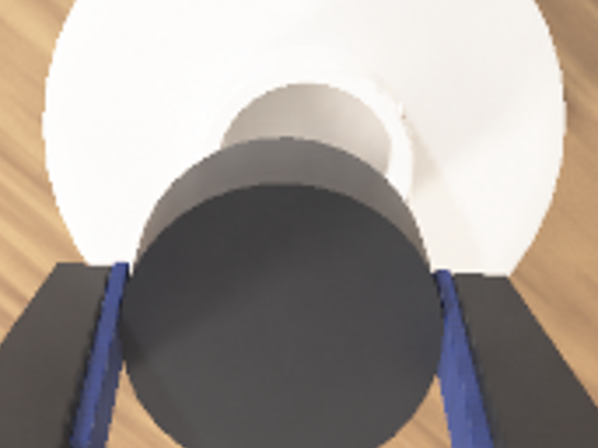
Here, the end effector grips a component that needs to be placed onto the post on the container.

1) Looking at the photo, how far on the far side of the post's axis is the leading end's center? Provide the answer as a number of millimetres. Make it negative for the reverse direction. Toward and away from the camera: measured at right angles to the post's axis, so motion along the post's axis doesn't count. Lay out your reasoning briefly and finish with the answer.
Leading end at [281, 277], post at [306, 171]
Gap along the axis ≈ 27.2 mm
Pushed straight on, it lands at [280, 203]
Its miss has a component of 31.1 px away from the camera
Scale that way ≈ 6.57 px/mm
Offset = 31.1 / 6.57 = 4.7 mm
So: 4.7
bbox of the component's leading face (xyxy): [135, 136, 426, 406]
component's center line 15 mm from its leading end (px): [281, 327]
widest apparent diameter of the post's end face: 210 px
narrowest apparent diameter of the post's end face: 199 px
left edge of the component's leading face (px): [136, 283]
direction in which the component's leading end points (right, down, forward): [0.00, -0.41, 0.91]
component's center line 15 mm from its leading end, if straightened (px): [281, 329]
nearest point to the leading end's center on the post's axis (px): [311, 241]
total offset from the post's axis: 6.1 mm
